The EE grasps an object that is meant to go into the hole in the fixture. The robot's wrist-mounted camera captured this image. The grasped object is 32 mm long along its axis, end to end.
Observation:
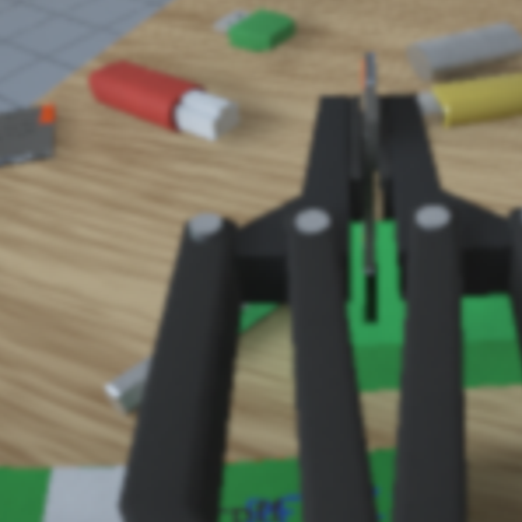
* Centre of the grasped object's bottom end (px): [367, 232]

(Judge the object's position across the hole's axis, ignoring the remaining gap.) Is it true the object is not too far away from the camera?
Yes
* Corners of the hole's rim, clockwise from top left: [364, 245], [377, 245], [378, 323], [363, 323]
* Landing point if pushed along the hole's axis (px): [370, 304]

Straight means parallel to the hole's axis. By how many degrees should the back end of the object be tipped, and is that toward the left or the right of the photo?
3°, toward the left.

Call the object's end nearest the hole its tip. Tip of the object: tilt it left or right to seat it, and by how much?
Right by 3°
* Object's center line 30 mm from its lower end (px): [370, 93]

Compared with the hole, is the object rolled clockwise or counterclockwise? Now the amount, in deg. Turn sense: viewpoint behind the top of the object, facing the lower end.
Counterclockwise, 1°
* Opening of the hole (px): [370, 282]

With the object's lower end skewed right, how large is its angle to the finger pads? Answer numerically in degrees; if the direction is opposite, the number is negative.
-3
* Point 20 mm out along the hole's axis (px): [367, 205]
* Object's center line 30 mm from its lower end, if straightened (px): [362, 93]
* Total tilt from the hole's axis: 3°
